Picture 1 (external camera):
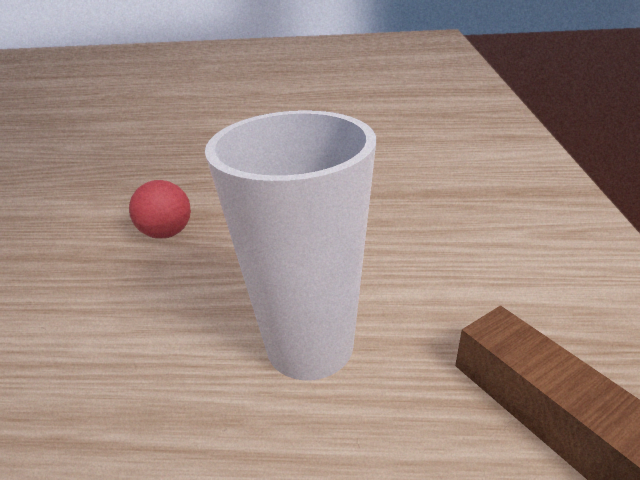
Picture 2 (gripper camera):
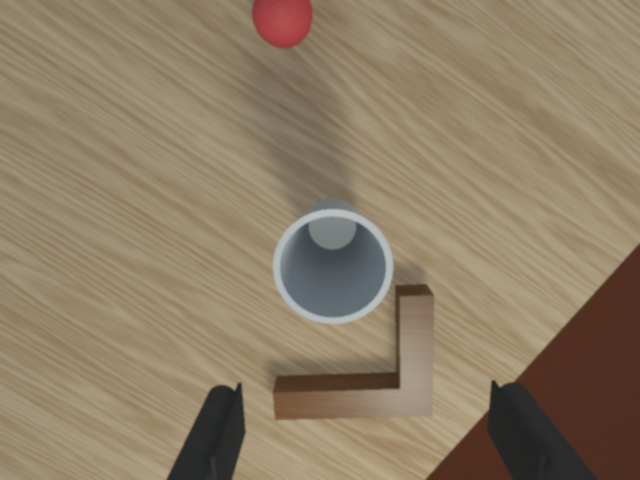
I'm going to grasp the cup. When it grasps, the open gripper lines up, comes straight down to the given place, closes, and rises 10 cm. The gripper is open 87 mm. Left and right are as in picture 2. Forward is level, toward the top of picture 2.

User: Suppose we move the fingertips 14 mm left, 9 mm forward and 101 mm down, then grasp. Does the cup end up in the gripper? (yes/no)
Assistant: yes

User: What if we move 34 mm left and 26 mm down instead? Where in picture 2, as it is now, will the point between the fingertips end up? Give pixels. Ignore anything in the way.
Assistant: [279, 365]

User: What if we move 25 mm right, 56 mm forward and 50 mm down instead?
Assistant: [415, 225]
